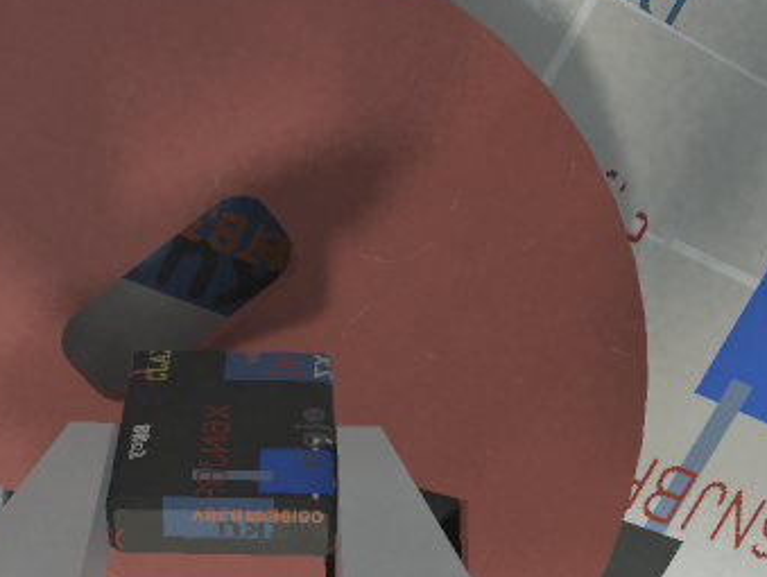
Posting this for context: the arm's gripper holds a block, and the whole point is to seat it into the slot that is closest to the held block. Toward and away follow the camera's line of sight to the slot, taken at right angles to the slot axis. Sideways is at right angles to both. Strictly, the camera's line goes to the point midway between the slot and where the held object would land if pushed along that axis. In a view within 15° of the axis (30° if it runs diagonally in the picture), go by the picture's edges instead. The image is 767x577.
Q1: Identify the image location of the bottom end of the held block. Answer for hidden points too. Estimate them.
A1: (233, 372)
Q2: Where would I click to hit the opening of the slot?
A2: (181, 299)
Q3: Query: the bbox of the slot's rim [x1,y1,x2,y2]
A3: [61, 197, 297, 399]
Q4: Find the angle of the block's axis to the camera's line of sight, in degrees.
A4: 41°
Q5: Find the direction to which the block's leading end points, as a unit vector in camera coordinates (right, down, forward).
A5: [0.02, -0.52, 0.85]
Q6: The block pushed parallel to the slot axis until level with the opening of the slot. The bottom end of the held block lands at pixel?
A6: (221, 352)
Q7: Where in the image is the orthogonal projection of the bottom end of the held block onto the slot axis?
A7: (191, 318)
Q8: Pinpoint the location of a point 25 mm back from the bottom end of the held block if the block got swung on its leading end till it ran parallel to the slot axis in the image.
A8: (292, 479)
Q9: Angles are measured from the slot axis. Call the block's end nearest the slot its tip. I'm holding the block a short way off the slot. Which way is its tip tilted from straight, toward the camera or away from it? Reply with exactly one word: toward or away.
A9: toward
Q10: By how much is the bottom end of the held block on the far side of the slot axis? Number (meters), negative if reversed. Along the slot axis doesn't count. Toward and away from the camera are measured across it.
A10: +0.0097
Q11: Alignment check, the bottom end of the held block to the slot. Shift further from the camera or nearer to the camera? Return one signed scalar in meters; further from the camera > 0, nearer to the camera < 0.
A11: -0.0097
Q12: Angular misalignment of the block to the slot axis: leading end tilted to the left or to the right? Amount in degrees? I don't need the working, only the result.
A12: Right, 21°
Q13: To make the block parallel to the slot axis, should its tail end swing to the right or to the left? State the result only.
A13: Right
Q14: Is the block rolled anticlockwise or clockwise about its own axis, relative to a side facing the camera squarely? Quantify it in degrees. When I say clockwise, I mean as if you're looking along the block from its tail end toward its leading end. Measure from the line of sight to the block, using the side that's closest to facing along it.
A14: Anticlockwise, 4°
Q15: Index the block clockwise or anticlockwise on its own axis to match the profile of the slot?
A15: Anticlockwise
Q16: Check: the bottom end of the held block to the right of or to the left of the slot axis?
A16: Right
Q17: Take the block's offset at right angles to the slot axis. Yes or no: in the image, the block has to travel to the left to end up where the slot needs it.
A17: Yes
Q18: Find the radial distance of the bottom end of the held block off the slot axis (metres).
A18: 0.0098 m
